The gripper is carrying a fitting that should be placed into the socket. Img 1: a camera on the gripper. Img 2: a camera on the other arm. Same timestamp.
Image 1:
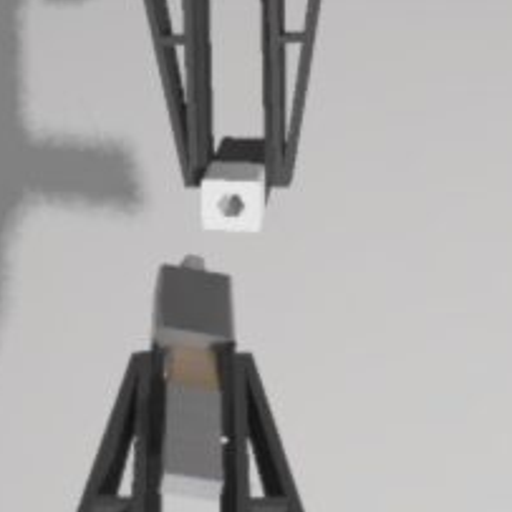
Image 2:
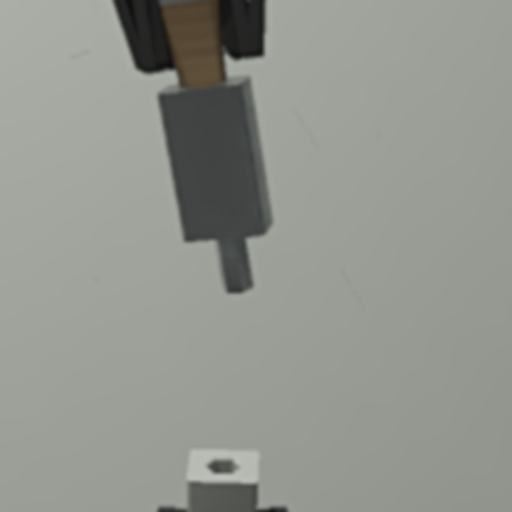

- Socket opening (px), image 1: (230, 205)
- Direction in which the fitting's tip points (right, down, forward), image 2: [0.16, 0.91, 0.38]

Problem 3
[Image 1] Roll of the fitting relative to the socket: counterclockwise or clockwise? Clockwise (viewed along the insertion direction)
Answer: Clockwise
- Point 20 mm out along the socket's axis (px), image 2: (224, 342)

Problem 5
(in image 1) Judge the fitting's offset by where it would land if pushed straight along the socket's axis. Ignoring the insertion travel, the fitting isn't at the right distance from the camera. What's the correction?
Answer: Move it farther from the camera.

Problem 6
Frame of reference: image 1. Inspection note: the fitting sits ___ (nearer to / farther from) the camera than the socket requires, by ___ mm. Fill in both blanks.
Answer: Nearer to, 1 mm
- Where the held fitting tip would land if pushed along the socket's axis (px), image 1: (220, 196)
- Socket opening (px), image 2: (223, 465)
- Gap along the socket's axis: 29 mm

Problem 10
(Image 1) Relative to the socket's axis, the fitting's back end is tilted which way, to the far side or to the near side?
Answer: Near side

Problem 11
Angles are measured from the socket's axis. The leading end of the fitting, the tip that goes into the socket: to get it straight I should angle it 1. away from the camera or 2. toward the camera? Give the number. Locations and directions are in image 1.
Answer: 2
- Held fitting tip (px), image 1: (192, 265)

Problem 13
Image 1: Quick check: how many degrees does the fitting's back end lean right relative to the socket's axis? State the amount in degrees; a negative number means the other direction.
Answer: 9

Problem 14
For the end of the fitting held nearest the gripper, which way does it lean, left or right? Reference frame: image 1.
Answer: right
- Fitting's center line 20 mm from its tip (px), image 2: (214, 147)
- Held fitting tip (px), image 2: (238, 288)
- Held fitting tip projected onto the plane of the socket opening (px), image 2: (235, 471)

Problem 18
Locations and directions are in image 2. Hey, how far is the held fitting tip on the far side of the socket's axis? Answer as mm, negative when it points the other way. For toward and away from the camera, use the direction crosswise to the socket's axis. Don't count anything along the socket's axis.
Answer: -2

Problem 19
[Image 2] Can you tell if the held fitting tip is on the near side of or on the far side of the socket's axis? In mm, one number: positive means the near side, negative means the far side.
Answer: 2
